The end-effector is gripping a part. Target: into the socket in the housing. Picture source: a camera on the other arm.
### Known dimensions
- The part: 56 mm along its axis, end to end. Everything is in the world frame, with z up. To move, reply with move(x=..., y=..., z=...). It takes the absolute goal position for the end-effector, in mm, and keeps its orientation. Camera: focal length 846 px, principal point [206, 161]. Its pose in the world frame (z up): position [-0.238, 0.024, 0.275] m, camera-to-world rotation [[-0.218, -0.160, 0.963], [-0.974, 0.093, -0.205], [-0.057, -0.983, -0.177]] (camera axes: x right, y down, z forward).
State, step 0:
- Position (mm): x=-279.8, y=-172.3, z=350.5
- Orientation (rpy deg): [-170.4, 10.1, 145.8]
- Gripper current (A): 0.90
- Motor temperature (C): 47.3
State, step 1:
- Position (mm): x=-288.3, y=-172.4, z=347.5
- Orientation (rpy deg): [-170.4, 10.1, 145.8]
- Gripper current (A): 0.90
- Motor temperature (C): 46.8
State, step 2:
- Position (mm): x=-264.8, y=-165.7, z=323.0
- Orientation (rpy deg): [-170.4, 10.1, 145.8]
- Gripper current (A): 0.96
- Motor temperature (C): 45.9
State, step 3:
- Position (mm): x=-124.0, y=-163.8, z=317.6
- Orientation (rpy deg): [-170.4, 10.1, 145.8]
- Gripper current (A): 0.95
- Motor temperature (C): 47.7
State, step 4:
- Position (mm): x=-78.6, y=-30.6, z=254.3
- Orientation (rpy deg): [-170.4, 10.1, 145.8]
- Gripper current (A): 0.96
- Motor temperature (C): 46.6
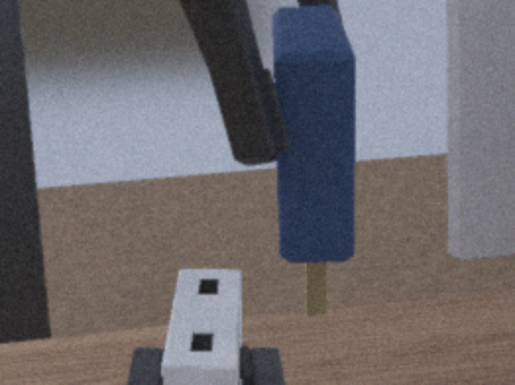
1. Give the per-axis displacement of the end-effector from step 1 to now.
x=209.7, y=141.8, z=-93.2

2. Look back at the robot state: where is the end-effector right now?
x=-78.6, y=-30.6, z=254.3

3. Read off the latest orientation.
[-170.4, 10.1, 145.8]

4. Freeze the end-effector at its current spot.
move(x=-78.6, y=-30.6, z=254.3)

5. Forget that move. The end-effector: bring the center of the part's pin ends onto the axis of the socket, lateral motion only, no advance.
move(x=-75.9, y=-7.5, z=254.9)
